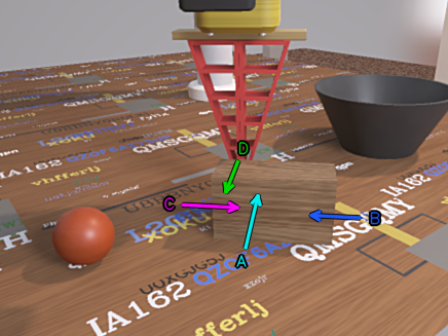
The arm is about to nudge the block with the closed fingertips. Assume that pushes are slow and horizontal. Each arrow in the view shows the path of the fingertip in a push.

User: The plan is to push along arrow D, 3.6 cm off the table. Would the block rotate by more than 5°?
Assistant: Yes

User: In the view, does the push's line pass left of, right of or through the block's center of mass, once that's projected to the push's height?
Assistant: Left of it

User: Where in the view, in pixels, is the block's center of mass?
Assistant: [274, 200]

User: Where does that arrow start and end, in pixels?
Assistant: From [237, 161] to [225, 191]
